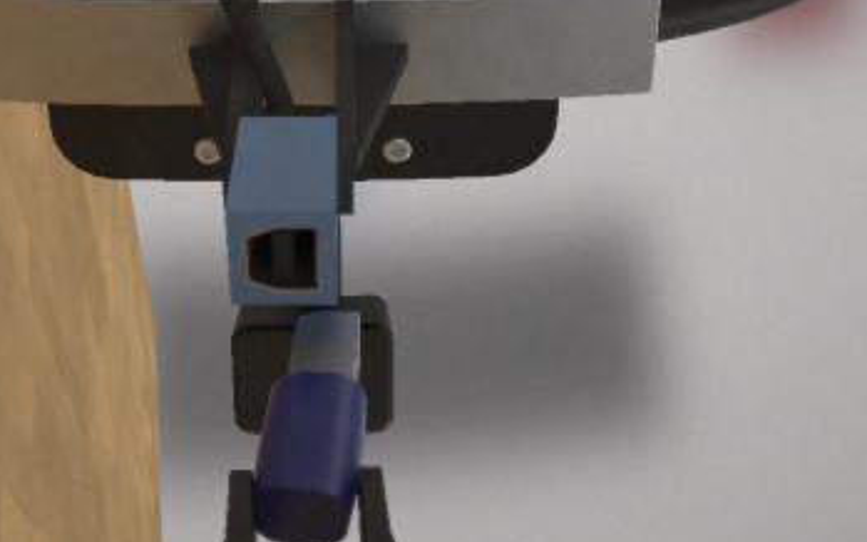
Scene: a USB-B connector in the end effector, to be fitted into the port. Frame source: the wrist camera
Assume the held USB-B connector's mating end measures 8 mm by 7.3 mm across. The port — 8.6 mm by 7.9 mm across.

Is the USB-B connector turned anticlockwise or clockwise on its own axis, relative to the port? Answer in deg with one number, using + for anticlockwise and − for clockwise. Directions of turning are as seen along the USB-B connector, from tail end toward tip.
0.0

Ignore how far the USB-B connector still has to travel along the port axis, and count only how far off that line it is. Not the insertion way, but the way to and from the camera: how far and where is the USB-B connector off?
10.7 mm too far from the camera

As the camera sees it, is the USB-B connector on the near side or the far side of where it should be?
the far side
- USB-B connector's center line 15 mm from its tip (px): (316, 421)
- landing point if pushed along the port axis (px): (329, 332)
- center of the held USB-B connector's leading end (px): (329, 334)

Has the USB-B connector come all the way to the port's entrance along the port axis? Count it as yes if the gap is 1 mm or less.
yes
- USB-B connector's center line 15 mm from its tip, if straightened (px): (329, 419)

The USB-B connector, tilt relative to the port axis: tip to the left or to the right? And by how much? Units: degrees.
5.3 deg right

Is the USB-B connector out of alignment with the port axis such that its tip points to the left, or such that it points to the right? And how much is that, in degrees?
5.3 deg right

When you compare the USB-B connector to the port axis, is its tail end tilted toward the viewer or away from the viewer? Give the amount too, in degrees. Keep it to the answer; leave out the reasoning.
1.5 deg away
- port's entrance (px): (282, 259)
